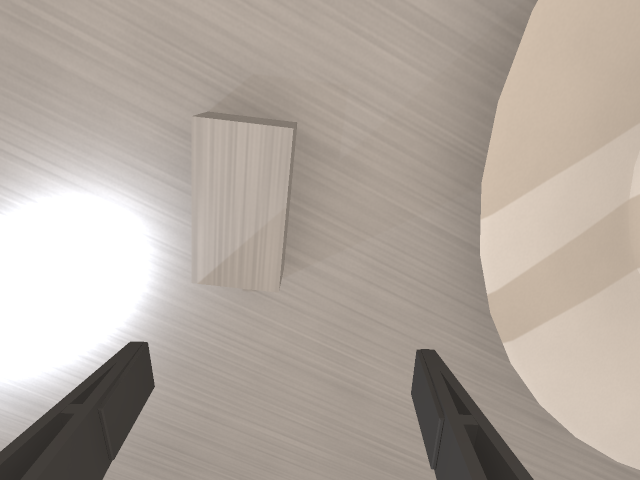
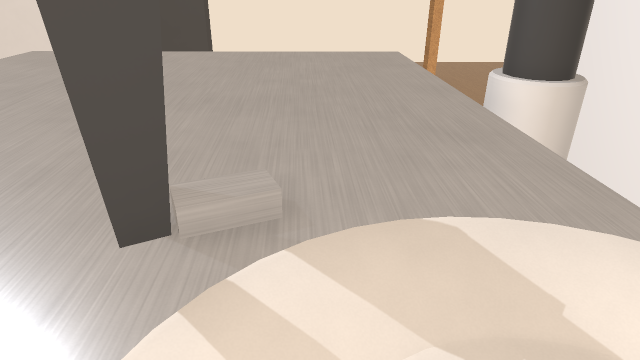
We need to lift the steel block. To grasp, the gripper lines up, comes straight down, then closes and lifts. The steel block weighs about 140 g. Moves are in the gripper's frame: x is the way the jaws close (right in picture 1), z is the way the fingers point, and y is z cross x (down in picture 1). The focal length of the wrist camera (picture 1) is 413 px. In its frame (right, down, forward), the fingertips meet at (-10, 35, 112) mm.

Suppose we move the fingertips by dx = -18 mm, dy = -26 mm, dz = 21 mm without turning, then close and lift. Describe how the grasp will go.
It's held firmly, and lifts cleanly.
